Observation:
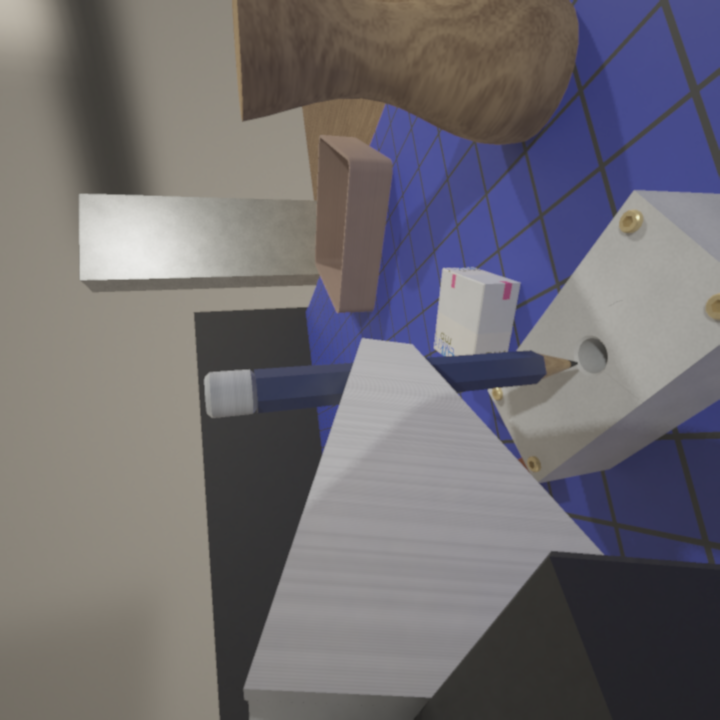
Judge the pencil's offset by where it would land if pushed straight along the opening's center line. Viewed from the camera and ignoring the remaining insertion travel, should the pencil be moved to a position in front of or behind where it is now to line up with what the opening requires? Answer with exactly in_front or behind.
behind
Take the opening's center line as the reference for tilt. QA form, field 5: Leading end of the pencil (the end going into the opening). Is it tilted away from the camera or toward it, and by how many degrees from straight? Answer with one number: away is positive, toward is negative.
3°
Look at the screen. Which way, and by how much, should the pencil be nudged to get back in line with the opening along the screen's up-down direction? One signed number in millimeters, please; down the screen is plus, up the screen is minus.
-1.8 mm
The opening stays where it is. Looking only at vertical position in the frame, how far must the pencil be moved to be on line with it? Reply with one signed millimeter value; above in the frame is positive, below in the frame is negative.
+1.8 mm
